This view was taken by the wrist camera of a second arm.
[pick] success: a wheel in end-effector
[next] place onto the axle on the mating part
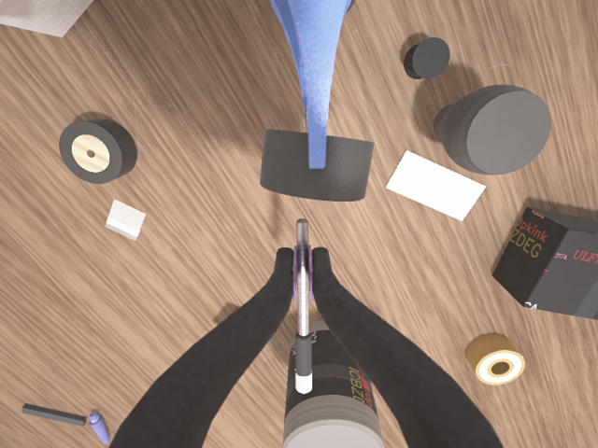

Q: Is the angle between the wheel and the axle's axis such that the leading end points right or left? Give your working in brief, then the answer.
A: Leading end at [312, 190]
10 mm back along its center line: [315, 164]
If it were straight, that would be at [311, 163]
The difference has a component of 3.6 px right
At about 2.73 px/mm, that's 3.6 / 2.73 = 1.3 mm
Its tail end leans asin(1.3 / 10) = 7° that way, so its leading end points left
So: left
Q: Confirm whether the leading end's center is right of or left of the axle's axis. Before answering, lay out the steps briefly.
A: Leading end at [312, 190], axle at [302, 219]
Gap along the axis ≈ 10.7 mm
Pushed straight on, it lands at [312, 218]
Its miss has a component of 9.7 px right
Scale that way ≈ 2.62 px/mm
Offset = 9.7 / 2.62 = 3.7 mm
So: right
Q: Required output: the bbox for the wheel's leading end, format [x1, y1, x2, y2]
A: [259, 182, 364, 202]
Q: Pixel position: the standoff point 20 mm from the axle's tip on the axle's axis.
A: [301, 165]
